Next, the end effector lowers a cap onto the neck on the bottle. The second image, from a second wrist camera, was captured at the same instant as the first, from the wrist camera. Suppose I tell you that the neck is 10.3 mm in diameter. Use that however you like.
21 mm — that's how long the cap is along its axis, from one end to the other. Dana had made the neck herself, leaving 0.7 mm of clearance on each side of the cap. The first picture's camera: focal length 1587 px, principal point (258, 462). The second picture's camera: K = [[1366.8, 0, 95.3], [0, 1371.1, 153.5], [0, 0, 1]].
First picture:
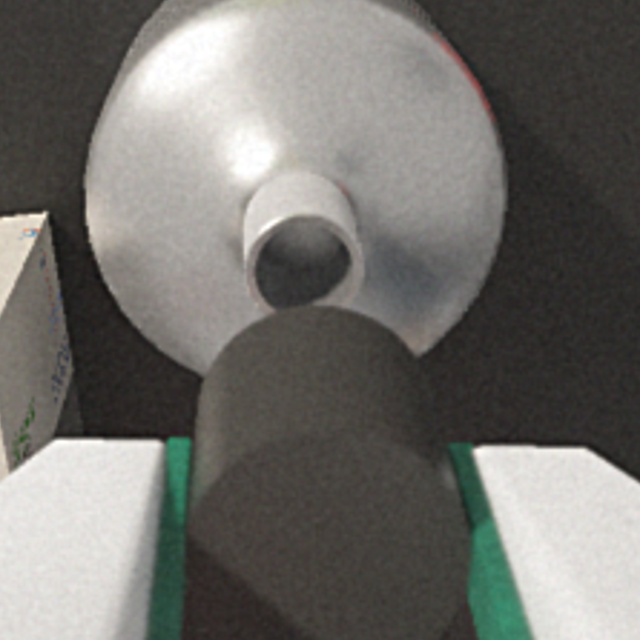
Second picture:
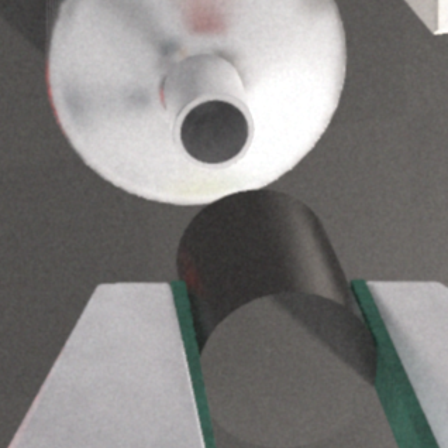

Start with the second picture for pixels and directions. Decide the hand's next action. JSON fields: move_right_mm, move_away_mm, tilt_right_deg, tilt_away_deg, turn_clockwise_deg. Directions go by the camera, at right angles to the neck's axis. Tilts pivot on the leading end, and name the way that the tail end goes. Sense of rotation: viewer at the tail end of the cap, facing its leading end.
{"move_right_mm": -0.2, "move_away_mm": -0.3, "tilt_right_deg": 0, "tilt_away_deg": 0, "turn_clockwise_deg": 0}
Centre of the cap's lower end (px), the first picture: (315, 415)
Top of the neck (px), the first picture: (303, 271)
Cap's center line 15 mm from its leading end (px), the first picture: (323, 512)
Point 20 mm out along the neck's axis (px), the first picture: (312, 350)
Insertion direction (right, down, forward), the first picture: [0.00, -0.40, 0.92]
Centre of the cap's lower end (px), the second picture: (252, 258)
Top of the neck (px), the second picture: (214, 132)
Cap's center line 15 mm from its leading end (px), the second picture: (276, 334)
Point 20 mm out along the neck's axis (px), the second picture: (233, 200)
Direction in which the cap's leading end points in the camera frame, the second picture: [-0.03, -0.38, 0.92]
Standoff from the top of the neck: 33 mm
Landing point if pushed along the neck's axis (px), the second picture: (216, 133)
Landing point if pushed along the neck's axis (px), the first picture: (300, 269)
